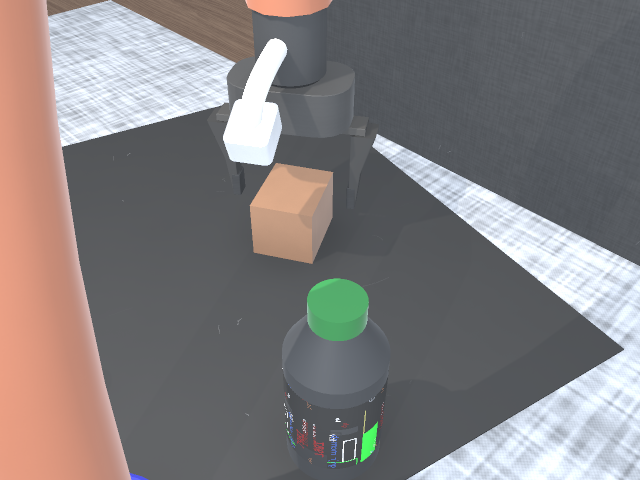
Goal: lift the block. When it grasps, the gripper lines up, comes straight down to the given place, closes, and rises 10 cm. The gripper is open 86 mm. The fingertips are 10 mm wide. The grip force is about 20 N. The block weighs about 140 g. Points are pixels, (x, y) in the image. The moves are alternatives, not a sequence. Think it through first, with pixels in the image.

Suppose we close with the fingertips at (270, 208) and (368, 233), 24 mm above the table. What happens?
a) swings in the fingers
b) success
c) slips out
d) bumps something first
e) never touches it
Way in: a finger hits the block at (271, 180).
Answer: d

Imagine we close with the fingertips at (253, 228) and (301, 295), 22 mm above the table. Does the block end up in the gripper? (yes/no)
Way in: a finger hits the block at (258, 200).
Answer: no

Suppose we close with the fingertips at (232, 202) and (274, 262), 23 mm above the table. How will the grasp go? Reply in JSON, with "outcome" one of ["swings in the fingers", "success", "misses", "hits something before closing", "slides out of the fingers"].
Way in: clear.
The fingers overlap it by 26 mm from their tips.
They meet a corner or a slope.
That's too steep for friction to hold.
Answer: {"outcome": "slides out of the fingers"}

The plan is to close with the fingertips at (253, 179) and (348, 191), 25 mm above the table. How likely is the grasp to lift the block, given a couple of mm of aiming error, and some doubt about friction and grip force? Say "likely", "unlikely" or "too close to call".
Way in: clear.
The fingers overlap it by 23 mm from their tips.
They meet a corner or a slope.
That's too steep for friction to hold.
Answer: unlikely
